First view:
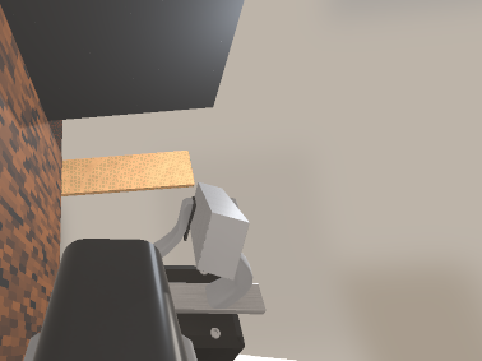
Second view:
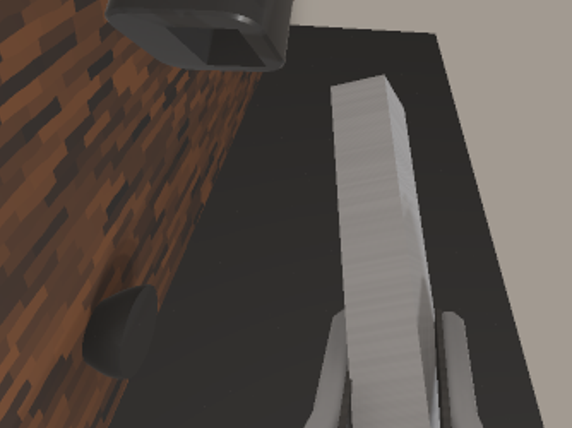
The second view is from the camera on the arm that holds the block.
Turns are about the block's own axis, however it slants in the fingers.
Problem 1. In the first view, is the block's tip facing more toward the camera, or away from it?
Toward
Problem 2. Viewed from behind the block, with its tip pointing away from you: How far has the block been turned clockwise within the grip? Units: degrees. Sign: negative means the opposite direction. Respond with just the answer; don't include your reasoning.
-13
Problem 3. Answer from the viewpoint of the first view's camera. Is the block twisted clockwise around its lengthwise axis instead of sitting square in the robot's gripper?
Yes
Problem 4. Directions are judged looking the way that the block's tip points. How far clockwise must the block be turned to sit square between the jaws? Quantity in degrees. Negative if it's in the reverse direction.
13
